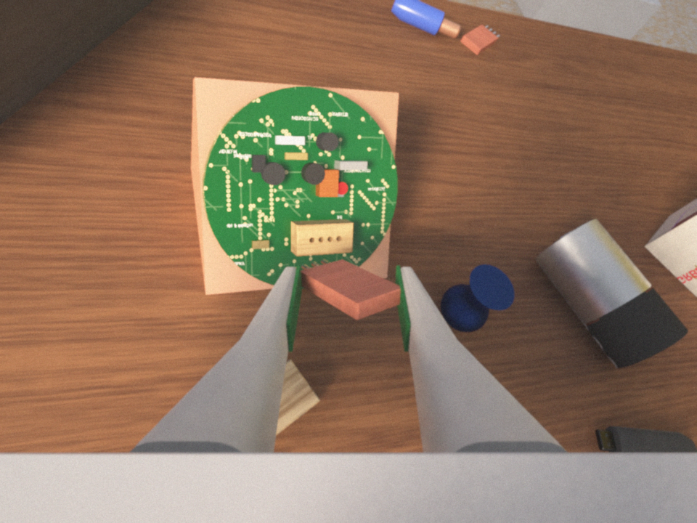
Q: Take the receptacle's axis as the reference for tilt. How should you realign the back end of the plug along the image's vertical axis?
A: Tilt it up

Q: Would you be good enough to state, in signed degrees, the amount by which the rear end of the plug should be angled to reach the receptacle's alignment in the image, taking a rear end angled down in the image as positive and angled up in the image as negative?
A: -3°

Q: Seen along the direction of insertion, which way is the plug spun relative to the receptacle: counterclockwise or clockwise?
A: It's spun counterclockwise.

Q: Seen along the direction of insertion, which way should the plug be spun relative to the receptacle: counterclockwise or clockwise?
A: It should be spun clockwise.

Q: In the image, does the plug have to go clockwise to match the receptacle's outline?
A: Yes.

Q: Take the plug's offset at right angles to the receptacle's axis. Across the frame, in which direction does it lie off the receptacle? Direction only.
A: left

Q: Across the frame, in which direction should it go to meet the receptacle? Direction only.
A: right

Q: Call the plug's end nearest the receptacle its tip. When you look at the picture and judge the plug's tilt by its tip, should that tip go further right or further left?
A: The tip should go further right.

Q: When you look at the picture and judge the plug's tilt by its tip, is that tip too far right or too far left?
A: The tip is too far left.
